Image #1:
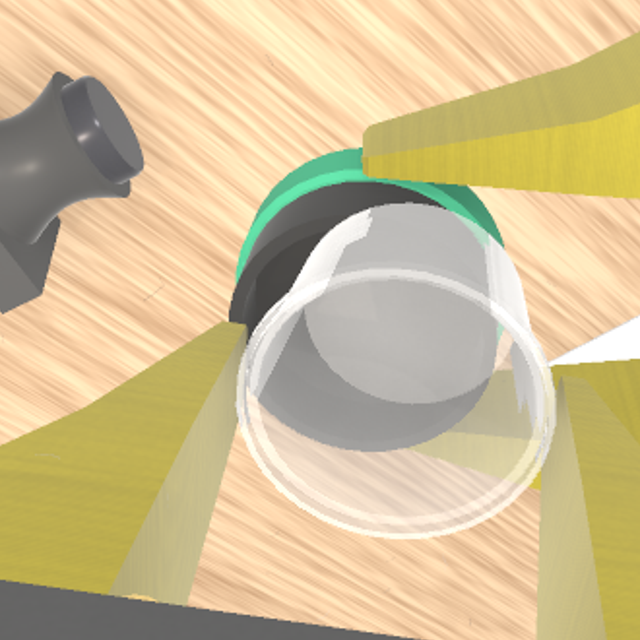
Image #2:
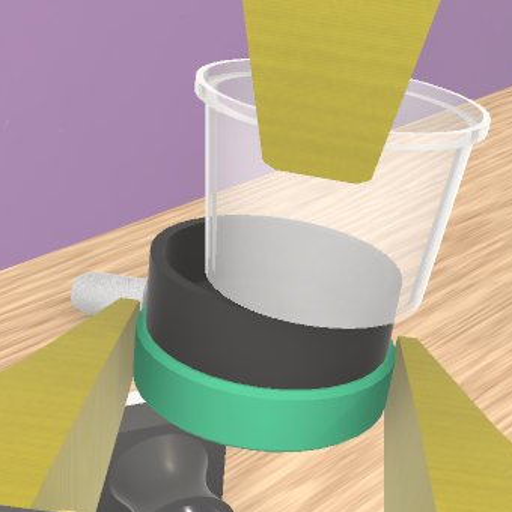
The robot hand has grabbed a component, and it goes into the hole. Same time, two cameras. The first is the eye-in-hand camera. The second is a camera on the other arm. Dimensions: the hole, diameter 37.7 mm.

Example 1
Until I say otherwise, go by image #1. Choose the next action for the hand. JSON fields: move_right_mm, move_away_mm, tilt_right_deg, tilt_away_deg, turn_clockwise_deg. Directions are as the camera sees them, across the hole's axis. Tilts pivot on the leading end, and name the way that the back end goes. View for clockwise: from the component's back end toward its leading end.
{"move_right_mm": -6.5, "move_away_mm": 7.3, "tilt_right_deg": 0, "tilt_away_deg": 0, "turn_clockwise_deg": 0}
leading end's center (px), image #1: (411, 310)
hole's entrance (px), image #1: (362, 341)
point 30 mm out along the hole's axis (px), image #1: (339, 450)
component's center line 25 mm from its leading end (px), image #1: (398, 397)
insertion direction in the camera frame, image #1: [0.03, -0.59, 0.81]
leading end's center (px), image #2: (313, 279)
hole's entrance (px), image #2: (277, 259)
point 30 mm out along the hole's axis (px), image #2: (302, 75)
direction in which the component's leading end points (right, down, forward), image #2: [-0.13, 0.87, 0.48]
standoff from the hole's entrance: 1 mm
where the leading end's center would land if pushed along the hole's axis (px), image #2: (313, 282)
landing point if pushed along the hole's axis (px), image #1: (411, 308)
